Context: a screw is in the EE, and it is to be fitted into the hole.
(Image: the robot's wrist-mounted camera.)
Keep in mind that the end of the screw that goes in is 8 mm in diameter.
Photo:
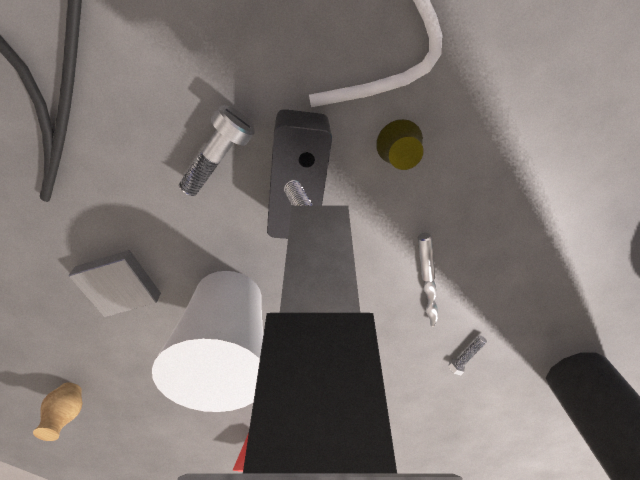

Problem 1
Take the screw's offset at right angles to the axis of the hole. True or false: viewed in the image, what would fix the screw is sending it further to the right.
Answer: True

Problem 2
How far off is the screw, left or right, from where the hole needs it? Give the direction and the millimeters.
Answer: 7.0 mm left

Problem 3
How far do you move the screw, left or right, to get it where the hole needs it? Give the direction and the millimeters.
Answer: 7.0 mm right

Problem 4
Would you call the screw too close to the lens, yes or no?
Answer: Yes

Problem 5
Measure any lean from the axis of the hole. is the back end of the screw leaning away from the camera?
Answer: yes

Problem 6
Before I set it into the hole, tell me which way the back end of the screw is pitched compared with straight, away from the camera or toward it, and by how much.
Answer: Away from the camera by 6°

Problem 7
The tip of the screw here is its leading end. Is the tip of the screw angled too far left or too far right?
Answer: Too far left

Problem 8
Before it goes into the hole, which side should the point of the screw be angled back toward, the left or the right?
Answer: It should be angled back toward the right.
